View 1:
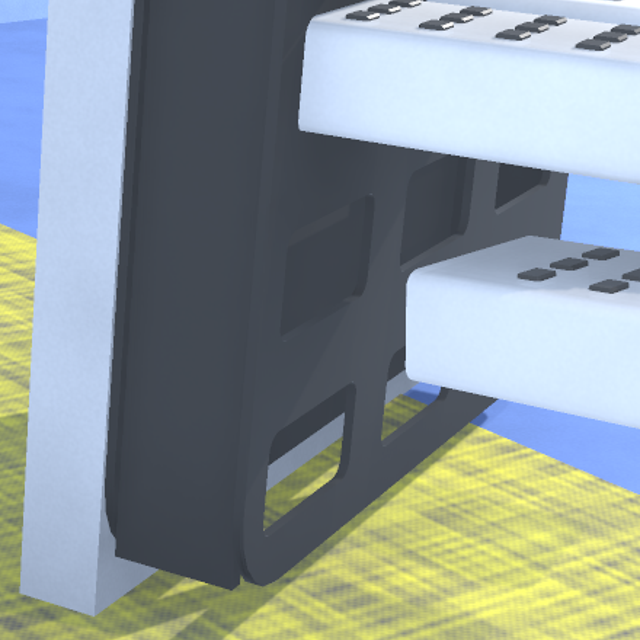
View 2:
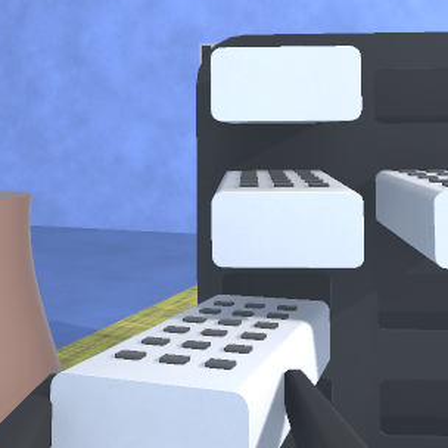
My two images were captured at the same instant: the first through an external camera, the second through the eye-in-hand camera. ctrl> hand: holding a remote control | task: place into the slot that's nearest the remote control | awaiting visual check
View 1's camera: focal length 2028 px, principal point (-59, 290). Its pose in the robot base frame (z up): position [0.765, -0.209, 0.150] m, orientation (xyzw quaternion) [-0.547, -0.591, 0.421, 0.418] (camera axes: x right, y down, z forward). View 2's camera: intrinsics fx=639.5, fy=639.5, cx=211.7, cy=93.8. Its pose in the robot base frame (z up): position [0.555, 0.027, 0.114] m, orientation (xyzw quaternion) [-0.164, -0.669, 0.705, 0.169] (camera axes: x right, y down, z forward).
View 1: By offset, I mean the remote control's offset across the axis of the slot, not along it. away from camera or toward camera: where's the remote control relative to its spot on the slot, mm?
toward camera, 2.9 mm

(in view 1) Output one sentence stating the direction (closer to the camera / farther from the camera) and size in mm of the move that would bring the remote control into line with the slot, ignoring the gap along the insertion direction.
Move it 2.9 mm farther from the camera.

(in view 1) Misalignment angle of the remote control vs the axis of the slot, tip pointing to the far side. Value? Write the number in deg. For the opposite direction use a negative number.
16

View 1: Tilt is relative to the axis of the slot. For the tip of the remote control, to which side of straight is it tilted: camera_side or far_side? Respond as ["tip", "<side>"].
["tip", "far_side"]

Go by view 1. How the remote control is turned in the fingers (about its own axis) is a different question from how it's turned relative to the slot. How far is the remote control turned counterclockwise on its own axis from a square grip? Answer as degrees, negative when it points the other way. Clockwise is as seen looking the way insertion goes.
-1

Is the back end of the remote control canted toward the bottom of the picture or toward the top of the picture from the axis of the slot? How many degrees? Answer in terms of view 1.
1 degree up

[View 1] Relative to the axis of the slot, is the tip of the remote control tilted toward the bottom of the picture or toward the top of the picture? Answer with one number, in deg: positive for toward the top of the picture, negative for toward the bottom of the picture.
-1
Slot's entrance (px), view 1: (329, 265)
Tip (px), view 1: (472, 306)
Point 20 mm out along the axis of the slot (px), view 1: (444, 288)
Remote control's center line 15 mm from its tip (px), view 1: (555, 320)
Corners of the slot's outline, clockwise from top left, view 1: (288, 234), (376, 190), (366, 293), (278, 345)
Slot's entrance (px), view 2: (276, 301)
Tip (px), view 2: (269, 328)
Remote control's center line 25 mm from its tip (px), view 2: (247, 347)
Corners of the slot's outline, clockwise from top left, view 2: (222, 272), (331, 273), (332, 330), (222, 329)
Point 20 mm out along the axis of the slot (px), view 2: (279, 319)
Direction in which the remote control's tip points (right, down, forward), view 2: [0.31, 0.15, 0.94]
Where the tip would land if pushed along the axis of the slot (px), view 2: (266, 304)
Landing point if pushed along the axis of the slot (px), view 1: (320, 275)
